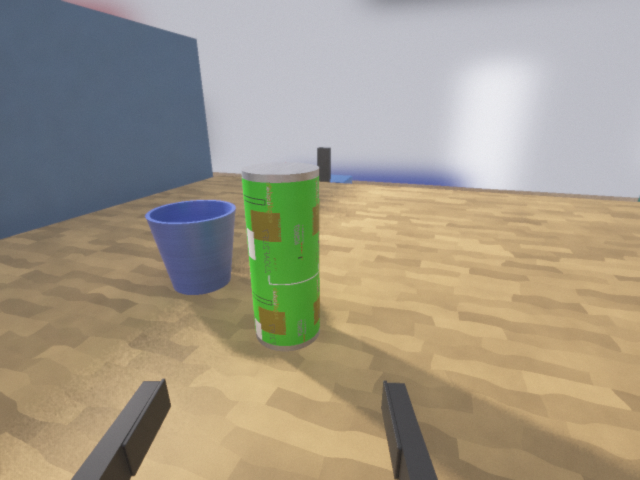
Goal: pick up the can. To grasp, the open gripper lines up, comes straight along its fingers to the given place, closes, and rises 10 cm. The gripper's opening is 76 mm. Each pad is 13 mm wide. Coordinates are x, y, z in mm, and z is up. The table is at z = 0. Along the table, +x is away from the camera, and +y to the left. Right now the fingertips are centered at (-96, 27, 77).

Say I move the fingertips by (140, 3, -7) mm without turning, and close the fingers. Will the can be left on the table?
No

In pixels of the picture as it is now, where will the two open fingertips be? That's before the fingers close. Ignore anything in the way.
(244, 254) and (345, 254)

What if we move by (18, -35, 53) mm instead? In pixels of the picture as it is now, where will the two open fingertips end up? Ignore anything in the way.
(264, 235) and (483, 235)

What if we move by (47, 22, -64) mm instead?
(184, 413) and (320, 414)

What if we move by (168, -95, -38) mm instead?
(367, 272) and (455, 273)

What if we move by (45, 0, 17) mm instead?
(203, 287) and (367, 288)
